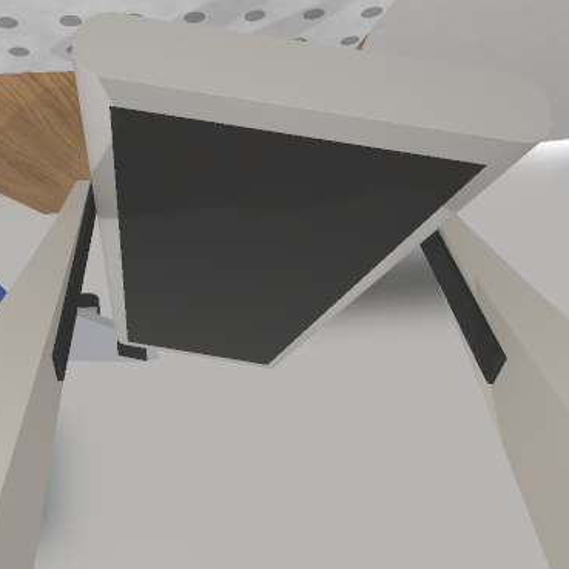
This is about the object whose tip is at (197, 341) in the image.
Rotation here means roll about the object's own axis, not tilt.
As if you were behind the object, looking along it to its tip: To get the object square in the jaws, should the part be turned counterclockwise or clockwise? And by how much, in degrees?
8.1° counterclockwise

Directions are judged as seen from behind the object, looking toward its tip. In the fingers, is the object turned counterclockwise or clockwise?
clockwise
